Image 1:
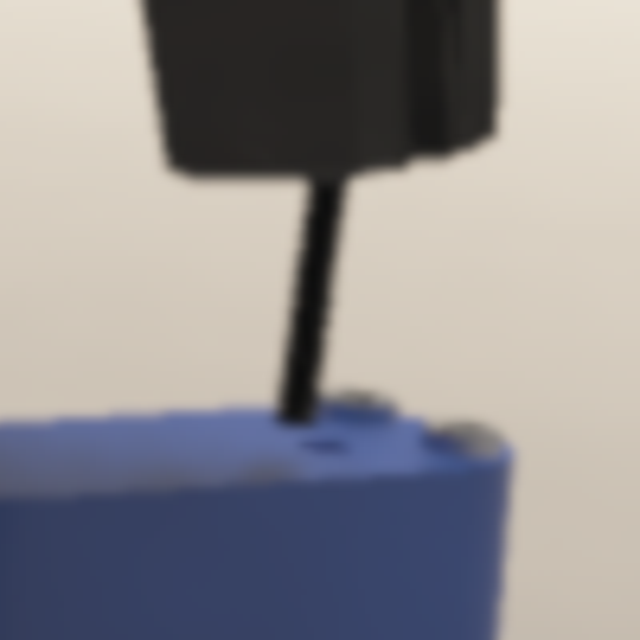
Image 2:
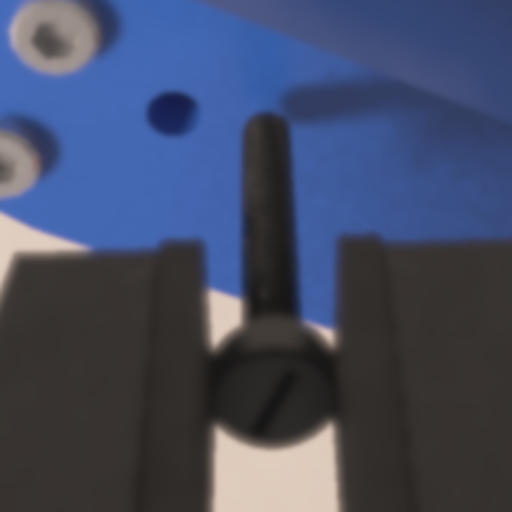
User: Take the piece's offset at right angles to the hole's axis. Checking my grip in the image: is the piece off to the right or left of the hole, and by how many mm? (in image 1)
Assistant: Left, 2.0 mm
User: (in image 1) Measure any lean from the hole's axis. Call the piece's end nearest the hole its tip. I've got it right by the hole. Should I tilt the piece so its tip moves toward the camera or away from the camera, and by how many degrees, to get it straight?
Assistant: Tip toward the camera, 2°
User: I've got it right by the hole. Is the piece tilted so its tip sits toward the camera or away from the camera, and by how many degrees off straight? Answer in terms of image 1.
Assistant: Tip away from the camera, 2°
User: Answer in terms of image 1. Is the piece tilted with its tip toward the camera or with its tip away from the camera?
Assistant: It's tilted 2° with its tip away from the camera.
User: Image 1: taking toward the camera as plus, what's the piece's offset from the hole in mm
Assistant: +5.3 mm
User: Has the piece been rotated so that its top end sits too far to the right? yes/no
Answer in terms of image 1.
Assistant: yes
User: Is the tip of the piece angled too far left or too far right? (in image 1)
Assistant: Too far left
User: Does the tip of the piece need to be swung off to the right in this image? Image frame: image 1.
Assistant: Yes.
